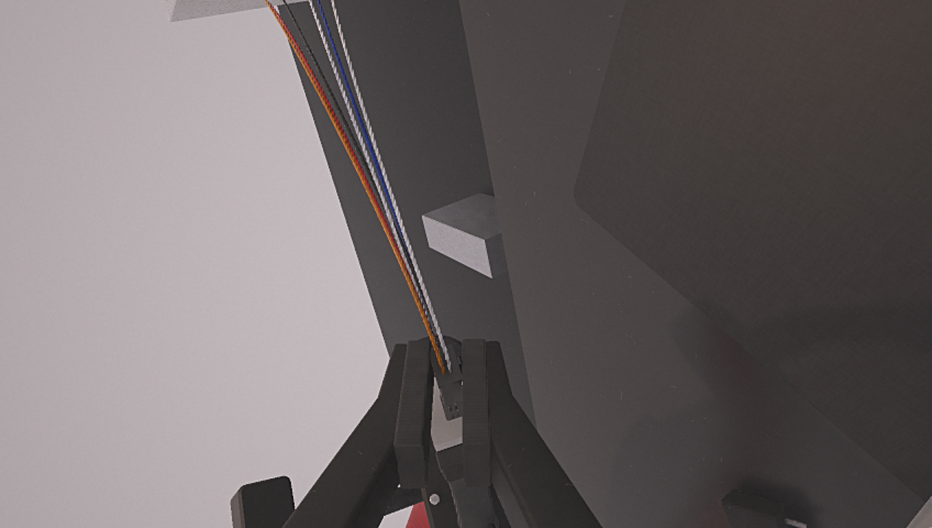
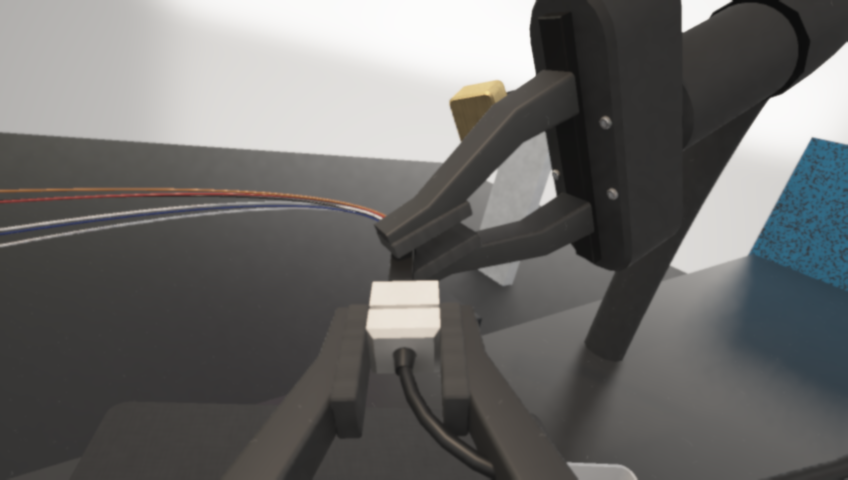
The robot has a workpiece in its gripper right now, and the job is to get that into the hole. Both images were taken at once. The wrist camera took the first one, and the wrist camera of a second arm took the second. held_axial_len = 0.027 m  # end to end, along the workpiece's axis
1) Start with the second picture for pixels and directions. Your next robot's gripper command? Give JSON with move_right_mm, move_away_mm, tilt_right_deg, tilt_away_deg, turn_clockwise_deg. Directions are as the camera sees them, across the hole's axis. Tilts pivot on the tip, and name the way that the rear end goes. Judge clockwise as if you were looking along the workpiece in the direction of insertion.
{"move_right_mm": 2.3, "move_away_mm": -0.5, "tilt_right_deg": 0, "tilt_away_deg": 0, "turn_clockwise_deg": 0}
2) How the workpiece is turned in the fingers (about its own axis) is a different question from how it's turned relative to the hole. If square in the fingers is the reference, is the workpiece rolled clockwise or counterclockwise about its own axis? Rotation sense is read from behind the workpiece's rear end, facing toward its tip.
Counterclockwise
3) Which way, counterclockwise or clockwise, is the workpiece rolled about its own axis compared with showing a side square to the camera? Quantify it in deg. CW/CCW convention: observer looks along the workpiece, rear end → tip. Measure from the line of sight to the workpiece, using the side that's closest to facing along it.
6° clockwise
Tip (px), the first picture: [450, 390]
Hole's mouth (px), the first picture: [452, 404]
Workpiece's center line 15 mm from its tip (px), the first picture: [447, 376]
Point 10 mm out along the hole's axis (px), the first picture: [451, 397]
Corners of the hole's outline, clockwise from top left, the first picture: [439, 394], [458, 388], [466, 415], [446, 421]
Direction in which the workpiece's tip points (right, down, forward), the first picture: [0.02, 0.47, 0.88]
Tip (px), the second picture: [400, 285]
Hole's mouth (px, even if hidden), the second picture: [406, 303]
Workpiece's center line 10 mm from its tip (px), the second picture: [401, 269]
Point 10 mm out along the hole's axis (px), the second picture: [407, 285]
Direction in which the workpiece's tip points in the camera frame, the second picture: [0.01, 0.55, -0.83]
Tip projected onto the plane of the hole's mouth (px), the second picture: [399, 304]
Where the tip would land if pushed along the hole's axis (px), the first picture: [451, 397]
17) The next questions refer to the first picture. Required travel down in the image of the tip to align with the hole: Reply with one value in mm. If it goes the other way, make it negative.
2.3
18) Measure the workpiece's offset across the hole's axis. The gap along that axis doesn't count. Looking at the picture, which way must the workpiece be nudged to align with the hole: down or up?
Down
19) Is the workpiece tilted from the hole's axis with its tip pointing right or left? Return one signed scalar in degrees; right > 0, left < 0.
0
